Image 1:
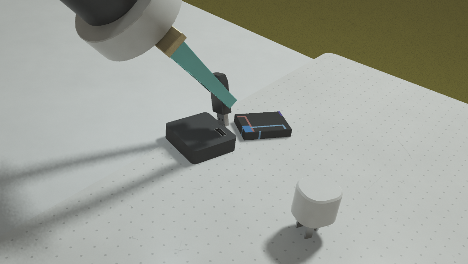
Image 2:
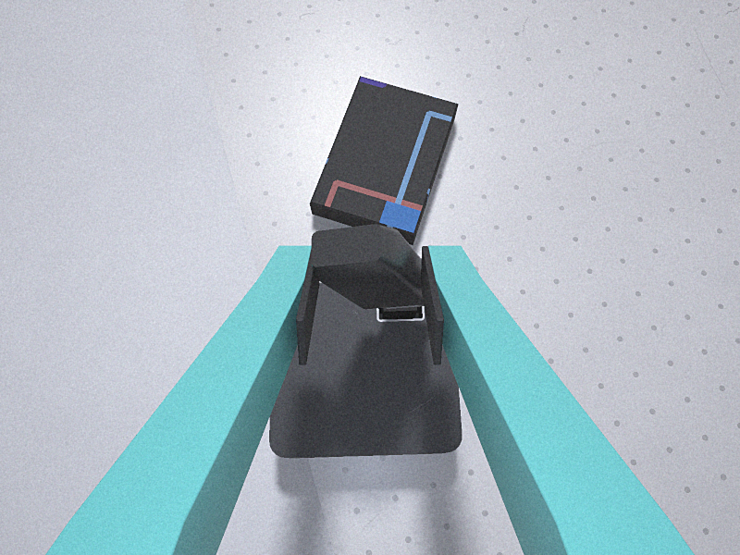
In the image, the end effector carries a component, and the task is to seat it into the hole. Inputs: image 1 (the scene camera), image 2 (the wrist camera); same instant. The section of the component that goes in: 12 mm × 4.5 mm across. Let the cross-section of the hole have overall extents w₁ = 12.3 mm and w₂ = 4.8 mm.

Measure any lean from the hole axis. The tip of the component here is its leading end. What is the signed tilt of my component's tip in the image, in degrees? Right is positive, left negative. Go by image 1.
12.3°
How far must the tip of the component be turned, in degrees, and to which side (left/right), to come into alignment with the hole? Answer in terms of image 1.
12.3 degrees, left
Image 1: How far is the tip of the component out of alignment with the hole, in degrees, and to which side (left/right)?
12.3 degrees, right
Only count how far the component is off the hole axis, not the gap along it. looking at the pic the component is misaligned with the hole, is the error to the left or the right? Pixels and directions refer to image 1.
to the right
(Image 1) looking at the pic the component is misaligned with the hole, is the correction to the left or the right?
to the left
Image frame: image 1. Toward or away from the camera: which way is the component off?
Toward the camera
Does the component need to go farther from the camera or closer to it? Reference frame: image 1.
Farther from the camera, by 0.6 mm.
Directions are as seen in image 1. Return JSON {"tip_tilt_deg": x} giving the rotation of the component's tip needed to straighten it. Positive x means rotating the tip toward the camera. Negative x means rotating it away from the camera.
{"tip_tilt_deg": -13.9}
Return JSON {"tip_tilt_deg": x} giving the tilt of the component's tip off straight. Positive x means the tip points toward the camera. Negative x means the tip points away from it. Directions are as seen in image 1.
{"tip_tilt_deg": 13.9}
